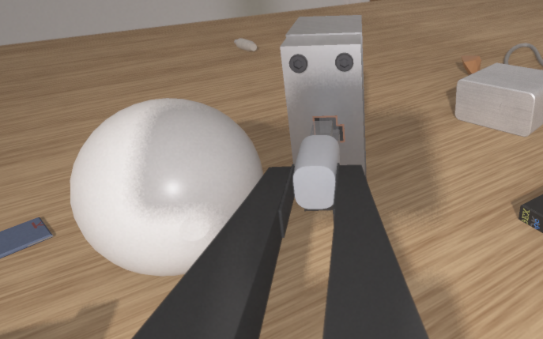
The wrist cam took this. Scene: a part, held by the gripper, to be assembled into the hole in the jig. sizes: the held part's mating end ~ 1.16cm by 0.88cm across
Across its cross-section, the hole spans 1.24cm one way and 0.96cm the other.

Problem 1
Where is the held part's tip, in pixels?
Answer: (324, 135)
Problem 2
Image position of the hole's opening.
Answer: (326, 133)
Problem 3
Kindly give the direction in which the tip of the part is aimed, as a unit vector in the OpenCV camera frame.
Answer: [-0.02, -0.43, 0.90]
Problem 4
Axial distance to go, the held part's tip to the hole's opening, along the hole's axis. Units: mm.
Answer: 1 mm
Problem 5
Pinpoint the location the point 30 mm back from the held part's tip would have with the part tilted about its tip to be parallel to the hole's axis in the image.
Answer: (316, 178)
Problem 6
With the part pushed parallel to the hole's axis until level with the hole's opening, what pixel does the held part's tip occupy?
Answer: (324, 134)
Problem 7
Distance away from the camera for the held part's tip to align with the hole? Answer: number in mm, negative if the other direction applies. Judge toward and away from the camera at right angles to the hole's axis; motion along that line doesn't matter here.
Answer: 0
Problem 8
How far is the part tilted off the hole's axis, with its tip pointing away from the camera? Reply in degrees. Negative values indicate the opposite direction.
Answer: 0
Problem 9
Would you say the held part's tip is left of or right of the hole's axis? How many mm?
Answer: left, 1 mm
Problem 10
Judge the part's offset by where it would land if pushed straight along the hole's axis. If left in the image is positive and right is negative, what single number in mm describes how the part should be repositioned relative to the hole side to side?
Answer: -1 mm
